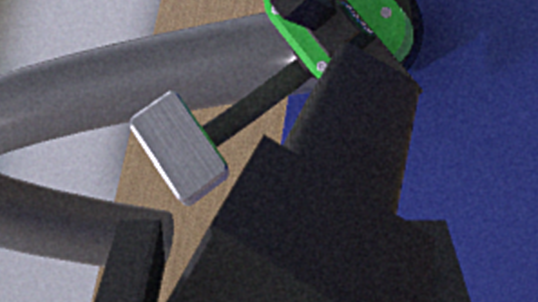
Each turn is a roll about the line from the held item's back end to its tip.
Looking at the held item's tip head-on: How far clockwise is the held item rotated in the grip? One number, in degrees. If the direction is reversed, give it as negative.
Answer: -26
